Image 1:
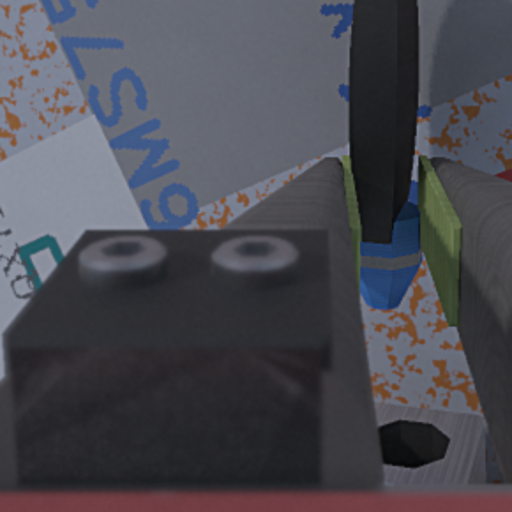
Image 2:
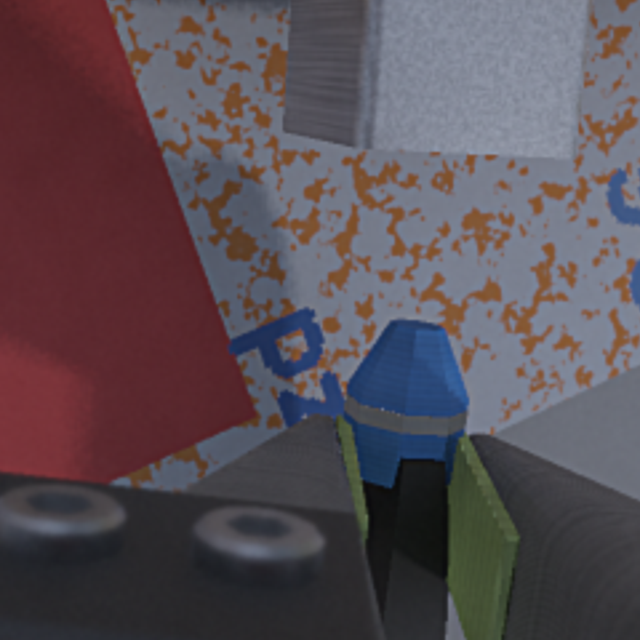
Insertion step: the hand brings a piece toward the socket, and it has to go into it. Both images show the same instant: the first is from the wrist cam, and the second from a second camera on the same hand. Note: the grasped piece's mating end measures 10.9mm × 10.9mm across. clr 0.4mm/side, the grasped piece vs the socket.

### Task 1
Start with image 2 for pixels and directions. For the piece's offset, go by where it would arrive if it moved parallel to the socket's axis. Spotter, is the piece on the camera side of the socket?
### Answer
No

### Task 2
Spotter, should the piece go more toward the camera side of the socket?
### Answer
Yes

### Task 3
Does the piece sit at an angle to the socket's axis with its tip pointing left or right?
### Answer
Right

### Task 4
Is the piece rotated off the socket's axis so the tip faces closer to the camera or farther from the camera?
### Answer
Farther

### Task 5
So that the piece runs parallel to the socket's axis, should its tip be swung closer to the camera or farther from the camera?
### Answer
Closer
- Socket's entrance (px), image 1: [406, 442]
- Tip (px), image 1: [383, 302]
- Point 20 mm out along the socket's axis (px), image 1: [401, 310]
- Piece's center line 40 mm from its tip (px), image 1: [386, 39]
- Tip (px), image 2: [417, 324]
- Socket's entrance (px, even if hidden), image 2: [422, 144]
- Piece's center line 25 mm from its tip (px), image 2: [382, 571]
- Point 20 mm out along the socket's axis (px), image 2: [402, 369]
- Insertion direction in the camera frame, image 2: [0.07, -0.98, -0.19]
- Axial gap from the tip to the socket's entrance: 18 mm
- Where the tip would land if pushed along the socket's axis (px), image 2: [433, 140]
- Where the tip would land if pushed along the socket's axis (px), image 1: [388, 411]

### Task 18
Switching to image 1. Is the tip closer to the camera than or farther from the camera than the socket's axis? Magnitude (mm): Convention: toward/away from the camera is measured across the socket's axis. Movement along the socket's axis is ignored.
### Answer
Farther, 9 mm

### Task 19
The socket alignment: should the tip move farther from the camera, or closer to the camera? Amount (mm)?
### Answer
Closer, 9 mm
